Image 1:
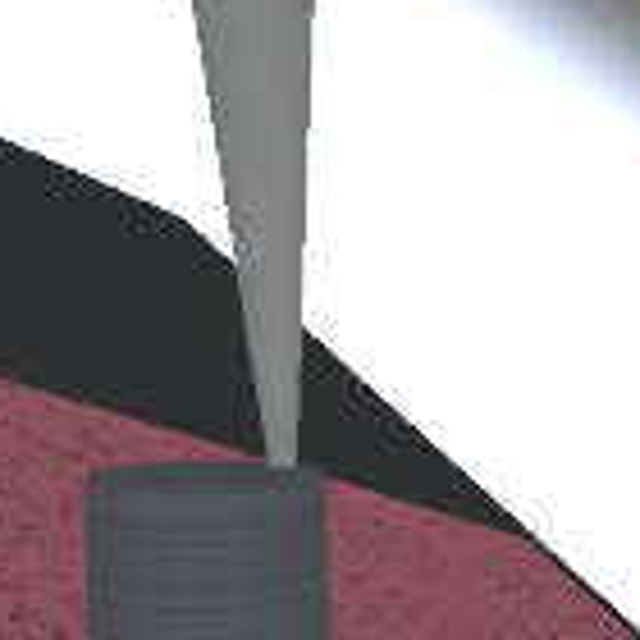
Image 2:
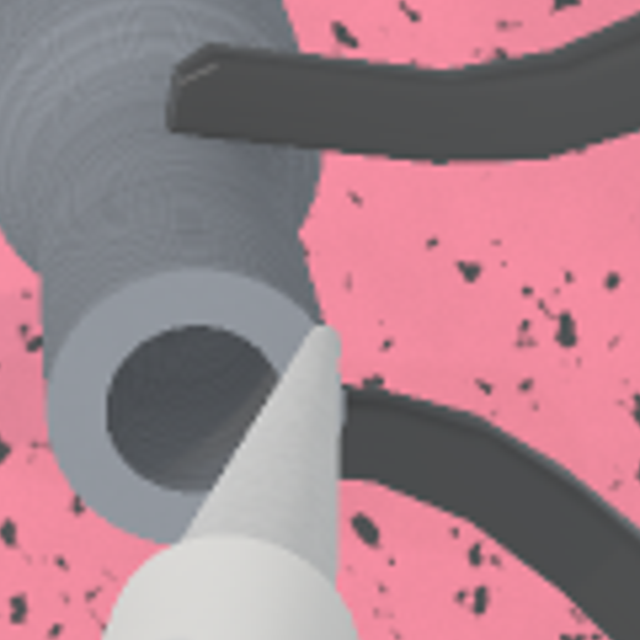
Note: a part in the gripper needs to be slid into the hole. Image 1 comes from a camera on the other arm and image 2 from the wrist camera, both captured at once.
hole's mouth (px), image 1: [205, 476]
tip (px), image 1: [282, 467]
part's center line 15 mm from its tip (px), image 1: [269, 251]
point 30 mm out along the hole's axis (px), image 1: [198, 52]
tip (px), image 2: [324, 339]
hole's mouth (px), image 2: [195, 409]
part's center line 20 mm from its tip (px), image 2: [279, 494]
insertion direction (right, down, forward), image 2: [-0.03, -0.26, 0.96]
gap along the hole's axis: 2 mm
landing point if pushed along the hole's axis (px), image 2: [321, 329]
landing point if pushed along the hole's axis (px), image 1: [283, 489]

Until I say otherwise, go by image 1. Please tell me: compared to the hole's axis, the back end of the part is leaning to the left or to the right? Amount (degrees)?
3 degrees left

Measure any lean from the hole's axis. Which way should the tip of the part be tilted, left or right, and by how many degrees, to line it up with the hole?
Left, 3 degrees

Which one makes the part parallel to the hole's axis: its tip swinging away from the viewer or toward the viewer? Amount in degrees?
13 degrees away

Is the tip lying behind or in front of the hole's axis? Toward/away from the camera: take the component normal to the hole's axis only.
in front

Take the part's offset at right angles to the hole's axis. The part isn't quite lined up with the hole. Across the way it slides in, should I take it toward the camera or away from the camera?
away
